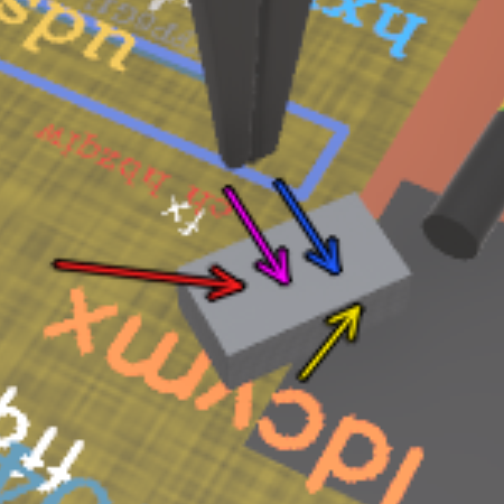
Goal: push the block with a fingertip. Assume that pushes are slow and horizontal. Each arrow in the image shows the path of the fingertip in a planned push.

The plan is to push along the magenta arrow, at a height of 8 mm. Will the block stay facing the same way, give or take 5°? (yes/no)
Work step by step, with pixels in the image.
The push goes from (227, 189) to (285, 280).
In the image, it goes mostly down.
The center of mass is at (292, 290).
The push's line passes through the center of mass.
Pushing down, through the center of mass, slides it with almost no turn.
Answer: yes
